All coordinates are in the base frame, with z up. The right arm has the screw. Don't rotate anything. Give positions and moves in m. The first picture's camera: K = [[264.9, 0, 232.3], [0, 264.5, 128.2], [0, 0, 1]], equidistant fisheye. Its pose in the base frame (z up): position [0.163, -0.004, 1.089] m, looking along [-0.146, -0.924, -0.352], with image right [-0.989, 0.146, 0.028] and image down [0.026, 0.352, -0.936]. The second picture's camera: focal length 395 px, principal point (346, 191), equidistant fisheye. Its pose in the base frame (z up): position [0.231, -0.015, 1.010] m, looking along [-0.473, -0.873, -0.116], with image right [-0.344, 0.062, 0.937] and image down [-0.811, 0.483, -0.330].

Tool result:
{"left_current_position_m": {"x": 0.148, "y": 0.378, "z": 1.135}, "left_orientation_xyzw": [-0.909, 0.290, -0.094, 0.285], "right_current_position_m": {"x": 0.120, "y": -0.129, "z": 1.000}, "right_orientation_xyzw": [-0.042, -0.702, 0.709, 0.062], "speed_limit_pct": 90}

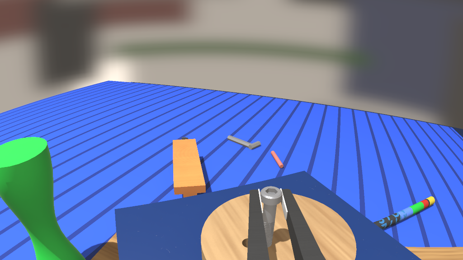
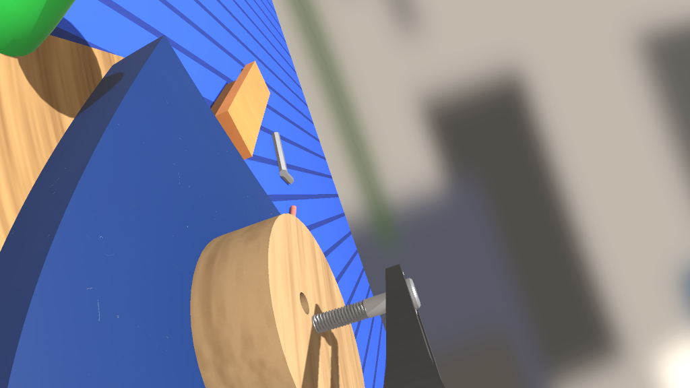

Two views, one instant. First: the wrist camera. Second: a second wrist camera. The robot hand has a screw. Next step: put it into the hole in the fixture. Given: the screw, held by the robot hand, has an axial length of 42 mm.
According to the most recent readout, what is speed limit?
90%
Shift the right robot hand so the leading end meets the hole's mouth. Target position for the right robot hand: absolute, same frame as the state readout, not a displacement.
{"x": 0.131, "y": -0.131, "z": 1.000}
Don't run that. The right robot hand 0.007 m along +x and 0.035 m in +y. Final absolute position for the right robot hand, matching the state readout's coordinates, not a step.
{"x": 0.127, "y": -0.094, "z": 1.000}
